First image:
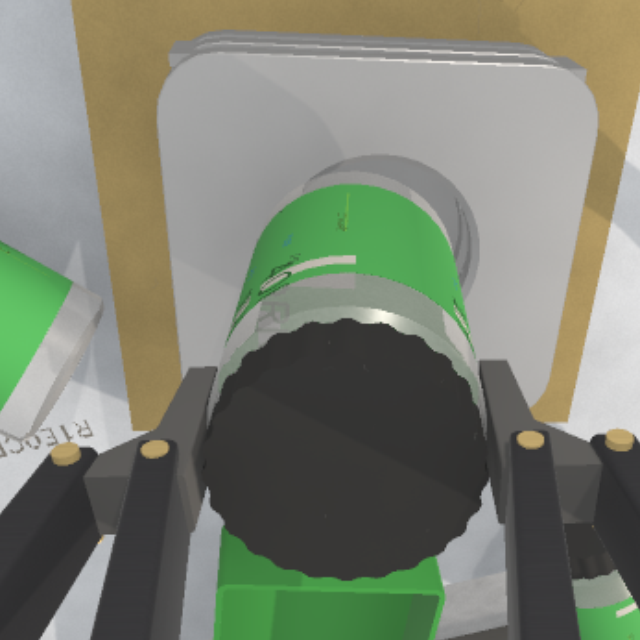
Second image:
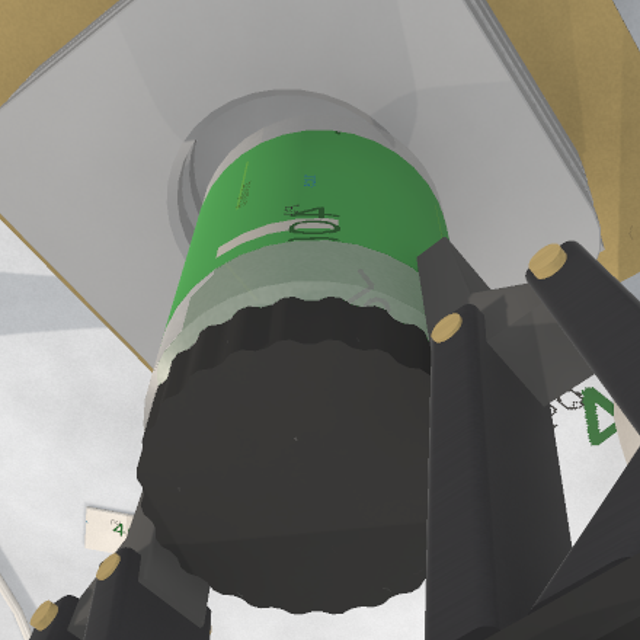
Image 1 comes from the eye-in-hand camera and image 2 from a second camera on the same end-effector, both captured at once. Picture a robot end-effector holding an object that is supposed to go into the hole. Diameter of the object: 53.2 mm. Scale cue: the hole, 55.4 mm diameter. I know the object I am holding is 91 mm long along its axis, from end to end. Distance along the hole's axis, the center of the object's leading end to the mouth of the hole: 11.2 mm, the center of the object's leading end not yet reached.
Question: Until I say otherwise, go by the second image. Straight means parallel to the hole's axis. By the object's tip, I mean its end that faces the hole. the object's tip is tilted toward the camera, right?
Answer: no
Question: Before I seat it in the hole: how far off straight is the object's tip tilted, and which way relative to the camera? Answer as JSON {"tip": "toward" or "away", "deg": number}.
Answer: {"tip": "away", "deg": 4}
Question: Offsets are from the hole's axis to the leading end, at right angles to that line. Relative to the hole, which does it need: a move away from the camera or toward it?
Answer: away
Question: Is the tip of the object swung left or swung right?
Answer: It's swung left.
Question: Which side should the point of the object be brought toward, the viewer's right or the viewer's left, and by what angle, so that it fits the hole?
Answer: The viewer's right, 4°
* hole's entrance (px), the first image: (376,260)
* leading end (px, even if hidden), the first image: (354,267)
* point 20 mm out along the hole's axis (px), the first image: (385,290)
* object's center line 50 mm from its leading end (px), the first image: (350,361)
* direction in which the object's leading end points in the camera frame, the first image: [-0.02, -0.56, 0.83]
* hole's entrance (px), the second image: (295,216)
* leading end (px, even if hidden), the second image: (322,231)
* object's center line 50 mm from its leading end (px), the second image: (318,347)
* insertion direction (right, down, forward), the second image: [0.06, -0.61, 0.79]
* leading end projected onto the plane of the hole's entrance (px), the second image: (327,208)
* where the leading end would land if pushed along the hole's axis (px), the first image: (351,251)
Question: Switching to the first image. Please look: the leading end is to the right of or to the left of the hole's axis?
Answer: left
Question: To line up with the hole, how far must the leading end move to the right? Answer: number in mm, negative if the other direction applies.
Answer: 6.5
